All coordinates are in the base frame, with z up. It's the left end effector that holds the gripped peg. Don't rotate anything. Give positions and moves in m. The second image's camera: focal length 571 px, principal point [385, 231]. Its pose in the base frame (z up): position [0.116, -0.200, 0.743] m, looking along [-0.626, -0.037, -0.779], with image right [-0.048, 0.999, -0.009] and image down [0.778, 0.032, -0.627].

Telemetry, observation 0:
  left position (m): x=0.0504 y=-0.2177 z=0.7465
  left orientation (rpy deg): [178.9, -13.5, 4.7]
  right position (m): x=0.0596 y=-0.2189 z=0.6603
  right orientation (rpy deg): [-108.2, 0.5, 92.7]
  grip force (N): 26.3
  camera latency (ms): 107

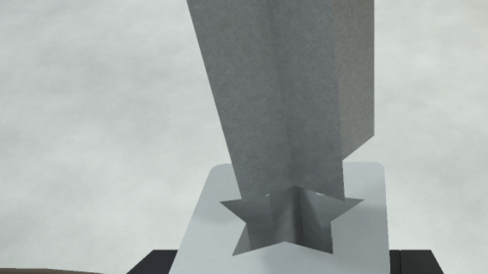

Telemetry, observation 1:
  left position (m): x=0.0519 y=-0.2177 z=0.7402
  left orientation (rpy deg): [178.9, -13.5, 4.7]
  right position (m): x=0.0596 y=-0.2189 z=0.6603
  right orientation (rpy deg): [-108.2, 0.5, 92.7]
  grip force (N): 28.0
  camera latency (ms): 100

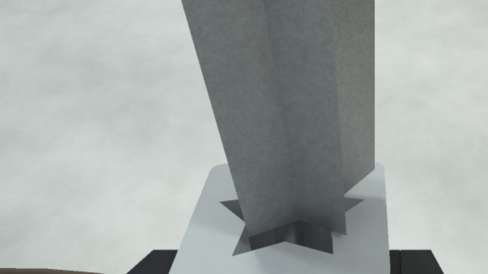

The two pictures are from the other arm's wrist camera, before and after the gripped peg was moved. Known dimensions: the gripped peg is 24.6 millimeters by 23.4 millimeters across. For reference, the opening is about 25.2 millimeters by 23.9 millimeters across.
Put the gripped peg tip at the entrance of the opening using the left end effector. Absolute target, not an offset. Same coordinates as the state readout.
x=0.0557 y=-0.2196 z=0.7375
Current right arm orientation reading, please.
[-108.2, 0.5, 92.7]
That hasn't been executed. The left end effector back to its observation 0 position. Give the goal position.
x=0.0504 y=-0.2177 z=0.7465
